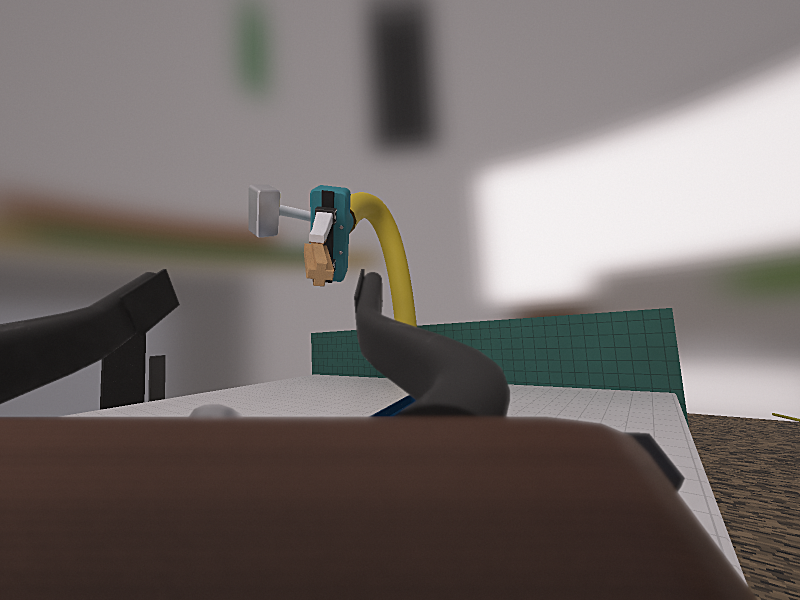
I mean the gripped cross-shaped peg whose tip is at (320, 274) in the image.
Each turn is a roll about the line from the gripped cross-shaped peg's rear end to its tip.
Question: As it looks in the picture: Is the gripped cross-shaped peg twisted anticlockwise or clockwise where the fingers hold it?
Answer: Clockwise
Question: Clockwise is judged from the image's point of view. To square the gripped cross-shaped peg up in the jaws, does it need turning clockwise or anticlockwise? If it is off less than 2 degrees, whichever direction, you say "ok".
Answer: Anticlockwise
